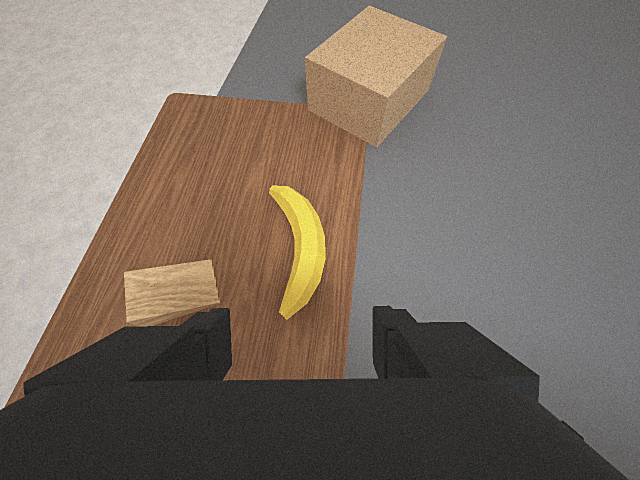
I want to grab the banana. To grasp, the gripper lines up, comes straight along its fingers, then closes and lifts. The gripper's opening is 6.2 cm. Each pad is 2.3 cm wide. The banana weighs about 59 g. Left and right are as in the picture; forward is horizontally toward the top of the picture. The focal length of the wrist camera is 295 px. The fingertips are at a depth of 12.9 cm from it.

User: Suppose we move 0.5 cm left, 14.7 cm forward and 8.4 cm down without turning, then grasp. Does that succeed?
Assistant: No.

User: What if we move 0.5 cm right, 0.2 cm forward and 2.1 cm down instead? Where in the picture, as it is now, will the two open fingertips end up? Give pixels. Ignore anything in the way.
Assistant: (253, 337) and (376, 335)

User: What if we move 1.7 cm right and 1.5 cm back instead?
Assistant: (268, 374) and (417, 372)
